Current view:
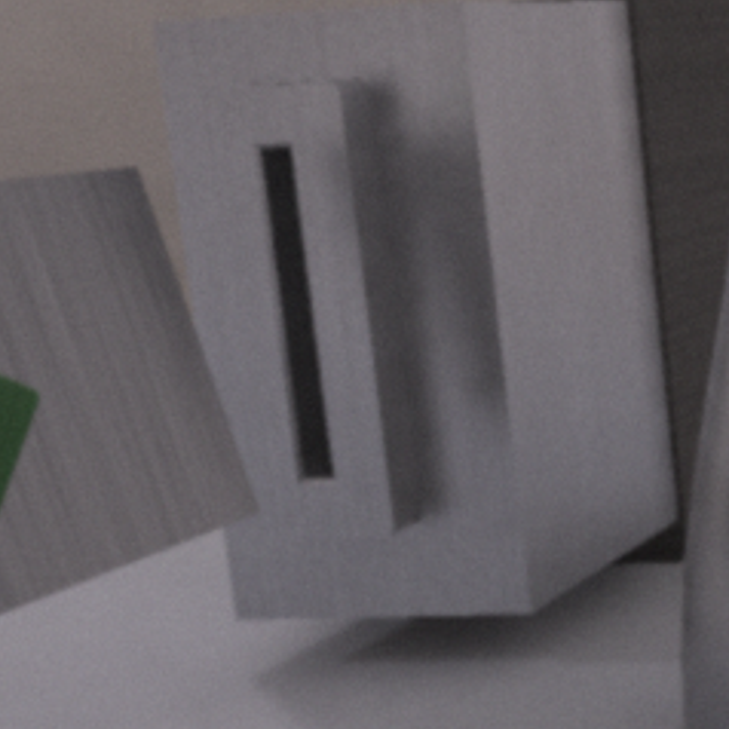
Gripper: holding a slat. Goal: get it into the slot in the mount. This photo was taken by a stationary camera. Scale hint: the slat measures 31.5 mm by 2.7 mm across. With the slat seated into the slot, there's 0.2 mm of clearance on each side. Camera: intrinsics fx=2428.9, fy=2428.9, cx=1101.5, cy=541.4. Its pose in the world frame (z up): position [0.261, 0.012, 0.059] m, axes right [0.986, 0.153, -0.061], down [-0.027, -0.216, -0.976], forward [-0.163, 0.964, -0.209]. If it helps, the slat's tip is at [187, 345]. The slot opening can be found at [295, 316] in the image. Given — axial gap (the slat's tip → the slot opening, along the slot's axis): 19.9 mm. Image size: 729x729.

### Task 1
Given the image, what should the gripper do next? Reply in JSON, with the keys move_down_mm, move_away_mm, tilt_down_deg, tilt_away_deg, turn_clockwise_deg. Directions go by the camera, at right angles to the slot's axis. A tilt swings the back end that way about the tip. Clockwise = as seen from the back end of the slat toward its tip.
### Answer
{"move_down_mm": 0.0, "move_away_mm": 0.0, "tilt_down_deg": 1, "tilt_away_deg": 0, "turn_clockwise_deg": 13}
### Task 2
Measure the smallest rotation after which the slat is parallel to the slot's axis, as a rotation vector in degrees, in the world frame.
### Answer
[1, 0, 0]
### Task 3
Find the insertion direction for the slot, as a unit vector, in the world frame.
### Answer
[0.00, 1.00, 0.00]
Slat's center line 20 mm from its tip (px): [56, 377]
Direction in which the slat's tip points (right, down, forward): [0.16, -0.20, 0.97]
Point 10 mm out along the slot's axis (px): [243, 330]
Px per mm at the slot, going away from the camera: 9.6
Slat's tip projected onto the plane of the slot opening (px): [295, 316]
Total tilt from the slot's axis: 1 degree
